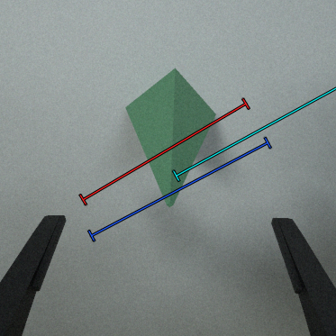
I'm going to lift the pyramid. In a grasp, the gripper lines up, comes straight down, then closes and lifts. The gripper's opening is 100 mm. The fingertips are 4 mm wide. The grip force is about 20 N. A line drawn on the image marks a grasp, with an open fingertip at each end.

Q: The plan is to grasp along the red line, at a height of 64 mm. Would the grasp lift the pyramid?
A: No.
